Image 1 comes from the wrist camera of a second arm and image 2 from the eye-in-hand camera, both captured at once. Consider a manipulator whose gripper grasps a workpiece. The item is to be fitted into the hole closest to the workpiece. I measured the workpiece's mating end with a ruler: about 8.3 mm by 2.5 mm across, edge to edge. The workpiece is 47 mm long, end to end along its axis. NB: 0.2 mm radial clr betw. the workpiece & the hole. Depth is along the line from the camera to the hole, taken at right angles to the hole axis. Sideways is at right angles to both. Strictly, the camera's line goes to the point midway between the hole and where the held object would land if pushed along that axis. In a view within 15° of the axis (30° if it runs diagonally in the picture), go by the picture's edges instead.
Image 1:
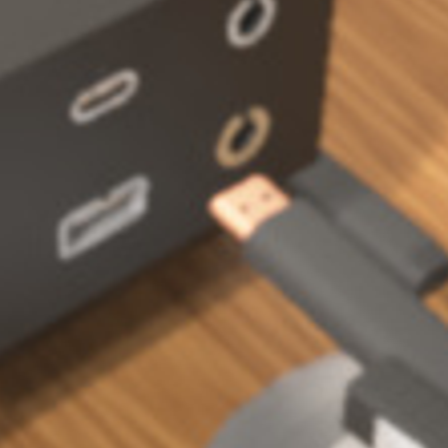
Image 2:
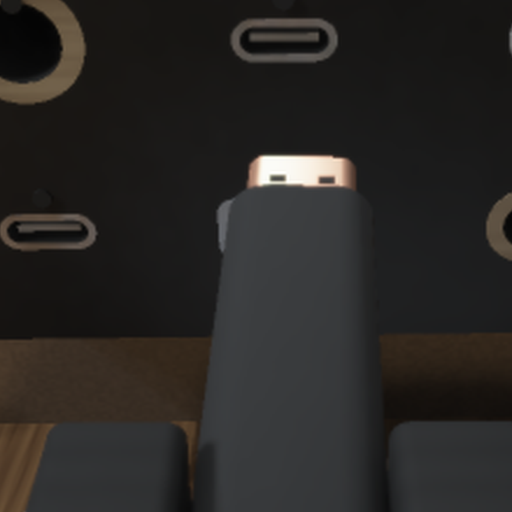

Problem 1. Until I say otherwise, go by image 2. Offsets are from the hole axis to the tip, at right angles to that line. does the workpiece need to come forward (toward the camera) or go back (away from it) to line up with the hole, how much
forward, 1.1 mm
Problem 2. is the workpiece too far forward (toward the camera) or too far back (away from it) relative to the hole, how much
too far back, 1.1 mm
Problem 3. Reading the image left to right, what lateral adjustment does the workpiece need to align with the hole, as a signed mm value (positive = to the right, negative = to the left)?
-1.8 mm
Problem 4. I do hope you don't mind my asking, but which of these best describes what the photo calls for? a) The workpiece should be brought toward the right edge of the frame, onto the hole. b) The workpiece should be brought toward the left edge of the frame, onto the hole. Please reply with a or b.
b
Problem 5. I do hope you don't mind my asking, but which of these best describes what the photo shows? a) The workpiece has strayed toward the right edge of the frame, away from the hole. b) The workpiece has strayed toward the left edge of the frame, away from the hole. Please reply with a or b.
a
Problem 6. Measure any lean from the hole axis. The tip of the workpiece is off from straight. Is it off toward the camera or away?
toward
